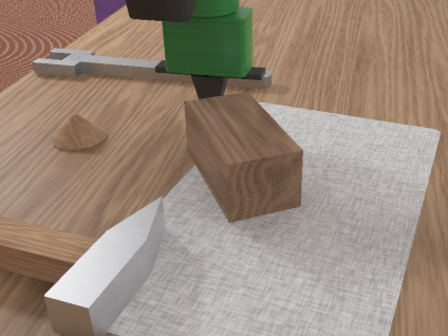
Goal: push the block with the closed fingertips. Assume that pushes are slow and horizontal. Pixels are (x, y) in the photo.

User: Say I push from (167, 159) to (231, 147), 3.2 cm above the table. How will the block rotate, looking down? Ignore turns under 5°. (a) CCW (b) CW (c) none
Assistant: c
